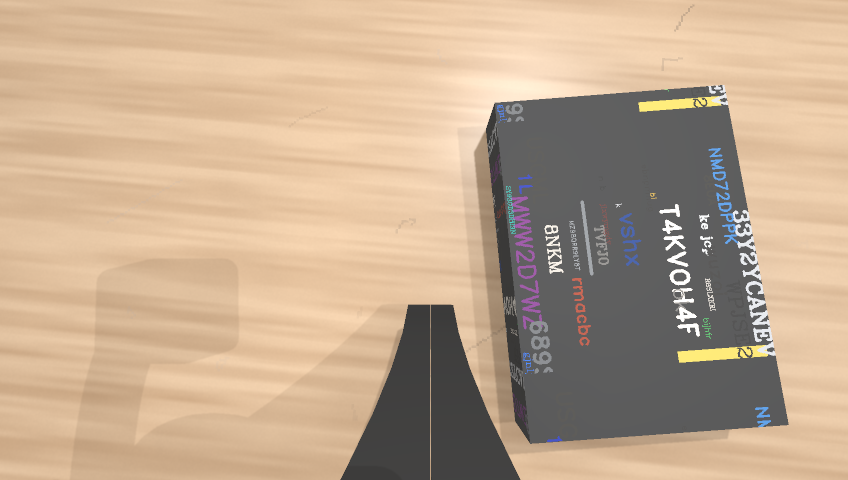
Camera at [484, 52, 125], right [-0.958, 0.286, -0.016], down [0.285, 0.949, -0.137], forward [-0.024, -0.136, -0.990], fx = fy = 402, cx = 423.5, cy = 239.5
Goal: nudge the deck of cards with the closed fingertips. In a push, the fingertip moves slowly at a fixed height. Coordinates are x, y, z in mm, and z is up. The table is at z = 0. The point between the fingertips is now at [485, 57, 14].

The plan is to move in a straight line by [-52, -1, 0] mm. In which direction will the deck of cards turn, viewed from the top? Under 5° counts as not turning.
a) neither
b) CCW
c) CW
a

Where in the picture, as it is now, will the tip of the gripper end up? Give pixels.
[611, 255]

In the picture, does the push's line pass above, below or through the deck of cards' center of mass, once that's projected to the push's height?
Through it

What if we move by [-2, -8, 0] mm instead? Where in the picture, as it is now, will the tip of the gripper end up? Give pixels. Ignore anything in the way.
[428, 285]

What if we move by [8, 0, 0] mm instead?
[402, 321]
